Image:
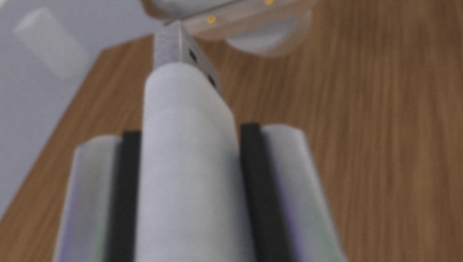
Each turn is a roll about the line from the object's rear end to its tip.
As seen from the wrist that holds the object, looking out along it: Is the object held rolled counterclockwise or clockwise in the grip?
counterclockwise
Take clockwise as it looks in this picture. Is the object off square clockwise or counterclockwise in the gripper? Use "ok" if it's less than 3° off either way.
counterclockwise
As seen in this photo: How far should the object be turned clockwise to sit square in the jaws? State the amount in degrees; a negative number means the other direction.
29.3
